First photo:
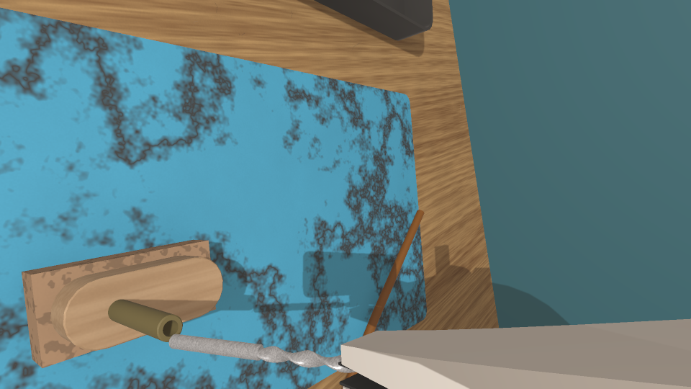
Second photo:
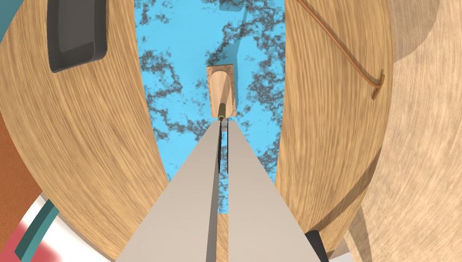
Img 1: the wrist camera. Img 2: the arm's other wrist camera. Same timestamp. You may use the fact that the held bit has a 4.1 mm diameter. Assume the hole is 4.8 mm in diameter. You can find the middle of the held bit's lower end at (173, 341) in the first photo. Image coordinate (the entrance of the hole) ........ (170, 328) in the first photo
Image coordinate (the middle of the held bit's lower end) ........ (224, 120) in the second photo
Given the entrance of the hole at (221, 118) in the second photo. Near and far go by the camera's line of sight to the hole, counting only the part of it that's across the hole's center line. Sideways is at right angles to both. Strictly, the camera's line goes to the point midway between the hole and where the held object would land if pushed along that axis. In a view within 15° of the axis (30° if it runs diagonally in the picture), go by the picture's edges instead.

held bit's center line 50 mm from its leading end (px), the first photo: (328, 361)
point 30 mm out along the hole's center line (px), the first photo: (226, 348)
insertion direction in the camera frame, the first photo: [-0.75, 0.05, 0.66]
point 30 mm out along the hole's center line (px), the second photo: (220, 133)
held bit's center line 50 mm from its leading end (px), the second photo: (224, 126)
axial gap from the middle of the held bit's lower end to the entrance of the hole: 2.7 mm
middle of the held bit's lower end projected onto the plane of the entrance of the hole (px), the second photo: (224, 119)
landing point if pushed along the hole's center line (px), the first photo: (168, 339)

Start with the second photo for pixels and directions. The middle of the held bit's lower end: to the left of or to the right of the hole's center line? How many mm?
right, 3.1 mm

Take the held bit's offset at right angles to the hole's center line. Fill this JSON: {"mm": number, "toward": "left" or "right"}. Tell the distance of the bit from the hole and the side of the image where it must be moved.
{"mm": 3.1, "toward": "left"}

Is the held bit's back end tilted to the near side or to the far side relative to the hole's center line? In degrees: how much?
near side, 19.2°

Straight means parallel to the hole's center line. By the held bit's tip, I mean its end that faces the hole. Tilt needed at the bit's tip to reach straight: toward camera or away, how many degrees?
Toward, 19.2°

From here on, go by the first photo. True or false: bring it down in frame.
False

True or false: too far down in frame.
True
